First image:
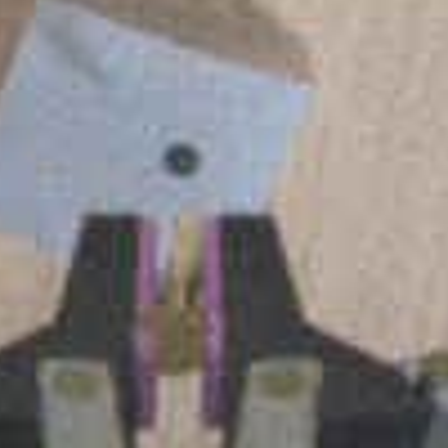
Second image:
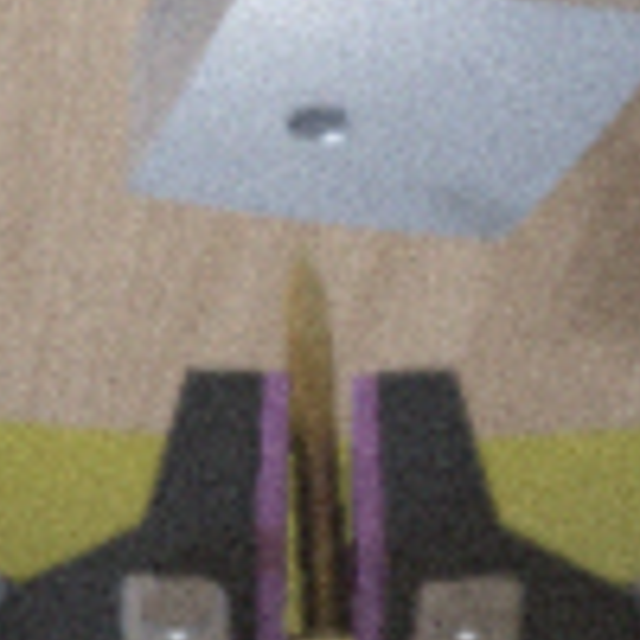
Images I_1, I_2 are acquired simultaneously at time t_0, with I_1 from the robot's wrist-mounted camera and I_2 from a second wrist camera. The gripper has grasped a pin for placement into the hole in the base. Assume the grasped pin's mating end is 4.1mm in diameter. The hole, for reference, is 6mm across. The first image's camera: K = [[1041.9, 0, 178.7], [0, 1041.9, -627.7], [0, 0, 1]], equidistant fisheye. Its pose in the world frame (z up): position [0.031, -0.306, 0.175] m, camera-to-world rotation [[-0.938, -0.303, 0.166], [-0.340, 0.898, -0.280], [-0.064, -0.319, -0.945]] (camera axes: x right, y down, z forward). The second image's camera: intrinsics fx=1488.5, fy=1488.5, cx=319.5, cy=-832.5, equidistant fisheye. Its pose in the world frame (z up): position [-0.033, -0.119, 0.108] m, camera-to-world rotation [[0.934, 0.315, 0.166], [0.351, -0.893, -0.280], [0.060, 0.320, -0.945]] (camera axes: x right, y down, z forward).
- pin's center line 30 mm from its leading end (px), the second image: (320, 539)

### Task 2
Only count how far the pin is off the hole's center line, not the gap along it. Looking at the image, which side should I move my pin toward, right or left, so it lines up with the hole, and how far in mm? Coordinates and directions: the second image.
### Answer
Right, 2.4 mm

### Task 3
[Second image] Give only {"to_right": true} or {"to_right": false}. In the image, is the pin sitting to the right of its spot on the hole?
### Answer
{"to_right": false}
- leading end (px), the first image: (191, 204)

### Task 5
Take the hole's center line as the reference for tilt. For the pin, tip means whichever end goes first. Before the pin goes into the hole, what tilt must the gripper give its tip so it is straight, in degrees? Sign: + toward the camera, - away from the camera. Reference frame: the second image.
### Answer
-4°

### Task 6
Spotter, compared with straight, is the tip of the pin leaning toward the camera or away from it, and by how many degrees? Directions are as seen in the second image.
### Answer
Toward the camera, 4°
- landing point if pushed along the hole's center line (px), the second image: (294, 122)
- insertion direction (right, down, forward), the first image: [0.06, 0.32, 0.95]
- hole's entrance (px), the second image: (319, 124)
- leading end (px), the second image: (302, 242)
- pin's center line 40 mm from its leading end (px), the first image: (172, 341)
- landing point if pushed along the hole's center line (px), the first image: (197, 164)
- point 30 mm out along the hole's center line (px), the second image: (340, 389)
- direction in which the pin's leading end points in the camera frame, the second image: [-0.06, -0.38, 0.92]
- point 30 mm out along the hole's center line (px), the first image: (165, 252)
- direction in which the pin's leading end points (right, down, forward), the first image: [0.06, 0.38, 0.92]
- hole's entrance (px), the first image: (180, 161)
